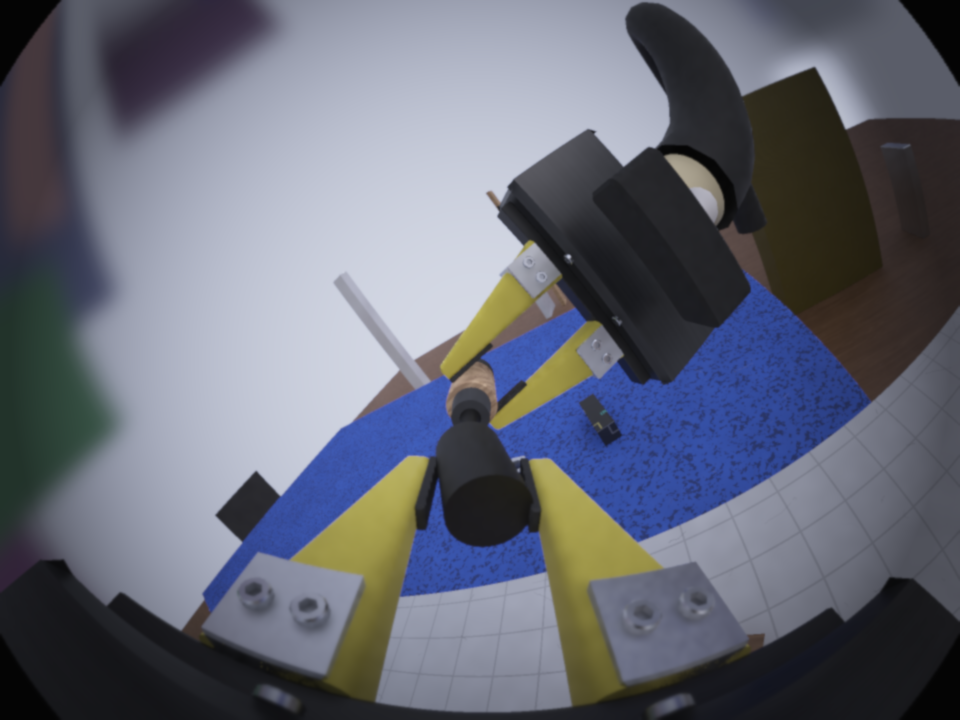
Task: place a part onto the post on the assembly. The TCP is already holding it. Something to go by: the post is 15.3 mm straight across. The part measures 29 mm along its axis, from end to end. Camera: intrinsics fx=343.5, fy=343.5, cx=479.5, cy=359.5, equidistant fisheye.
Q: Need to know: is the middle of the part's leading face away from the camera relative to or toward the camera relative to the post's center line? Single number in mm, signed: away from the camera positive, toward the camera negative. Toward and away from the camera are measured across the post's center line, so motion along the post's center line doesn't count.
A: -1
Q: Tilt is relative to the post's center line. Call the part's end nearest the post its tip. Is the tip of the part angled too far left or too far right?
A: Too far left
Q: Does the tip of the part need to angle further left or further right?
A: Further right
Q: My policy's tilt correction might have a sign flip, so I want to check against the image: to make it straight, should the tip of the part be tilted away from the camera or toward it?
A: The tip should be tilted toward the camera.
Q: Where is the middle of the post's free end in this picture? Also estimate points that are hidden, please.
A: [469, 428]
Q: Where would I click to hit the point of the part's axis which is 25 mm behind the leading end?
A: [485, 502]
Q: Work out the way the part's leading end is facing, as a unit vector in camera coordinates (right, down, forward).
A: [-0.17, -0.18, 0.97]
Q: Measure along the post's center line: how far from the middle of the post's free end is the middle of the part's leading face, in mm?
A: 19 mm
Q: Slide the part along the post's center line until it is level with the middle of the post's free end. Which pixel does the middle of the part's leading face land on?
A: [470, 426]
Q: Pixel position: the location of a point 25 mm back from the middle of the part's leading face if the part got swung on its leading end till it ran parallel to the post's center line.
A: [464, 503]
